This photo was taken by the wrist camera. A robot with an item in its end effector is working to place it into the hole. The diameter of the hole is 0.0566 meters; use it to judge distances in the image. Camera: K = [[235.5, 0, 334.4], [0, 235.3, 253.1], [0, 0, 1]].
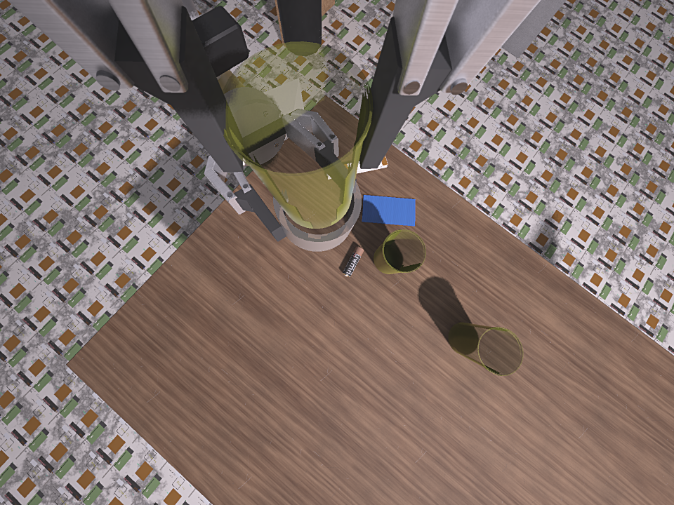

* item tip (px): (316, 195)
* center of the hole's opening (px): (318, 199)
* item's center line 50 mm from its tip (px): (306, 153)
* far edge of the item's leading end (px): (318, 163)
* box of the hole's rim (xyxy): [280, 165, 354, 234]
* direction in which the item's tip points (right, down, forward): [0.02, 0.18, 0.98]
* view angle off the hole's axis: 24 degrees
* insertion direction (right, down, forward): [-0.10, 0.19, 0.98]
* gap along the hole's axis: 11.5 mm
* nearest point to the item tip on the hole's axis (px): (318, 192)
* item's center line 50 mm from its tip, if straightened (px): (318, 152)
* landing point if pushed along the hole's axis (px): (316, 201)

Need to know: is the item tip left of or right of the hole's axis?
left

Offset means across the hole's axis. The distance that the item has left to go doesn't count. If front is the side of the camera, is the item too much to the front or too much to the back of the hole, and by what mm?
Too much to the front, 2.2 mm.

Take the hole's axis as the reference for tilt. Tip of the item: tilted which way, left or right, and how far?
7° to the right
